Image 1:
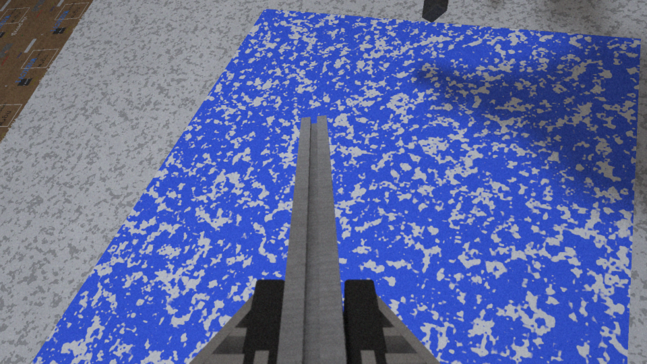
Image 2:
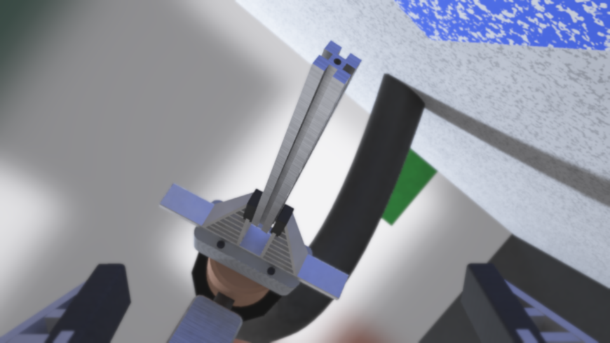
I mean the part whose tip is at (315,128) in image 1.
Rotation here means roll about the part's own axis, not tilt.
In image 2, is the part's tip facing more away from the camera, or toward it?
Toward
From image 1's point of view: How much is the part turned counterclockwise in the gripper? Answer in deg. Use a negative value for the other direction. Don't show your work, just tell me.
+6
